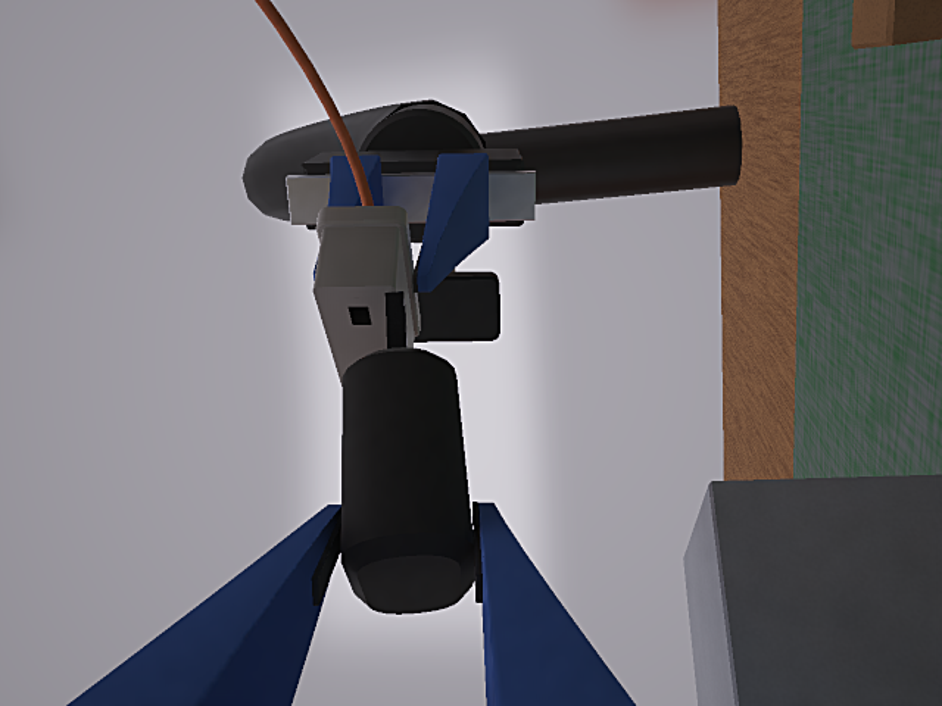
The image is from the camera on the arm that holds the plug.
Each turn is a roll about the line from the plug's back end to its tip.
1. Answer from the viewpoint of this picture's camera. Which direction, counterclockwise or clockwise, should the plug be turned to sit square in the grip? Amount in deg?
0 degrees
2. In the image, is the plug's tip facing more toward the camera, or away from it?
away
